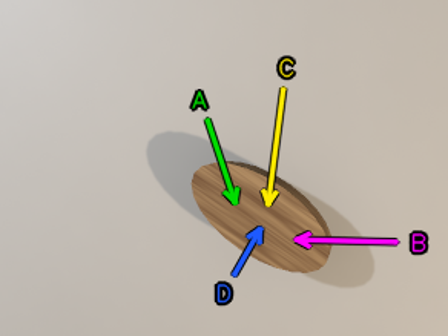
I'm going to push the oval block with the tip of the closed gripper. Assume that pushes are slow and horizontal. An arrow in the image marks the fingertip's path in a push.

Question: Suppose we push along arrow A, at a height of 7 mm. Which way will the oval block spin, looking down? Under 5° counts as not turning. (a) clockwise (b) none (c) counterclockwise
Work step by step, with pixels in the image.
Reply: The push goes from [207, 120] to [235, 202].
In the image, it goes mostly down.
The center of mass is at [266, 216].
The push's line passes left of the center of mass.
Pushing down, left of the center of mass, turns it counterclockwise.
Answer: c
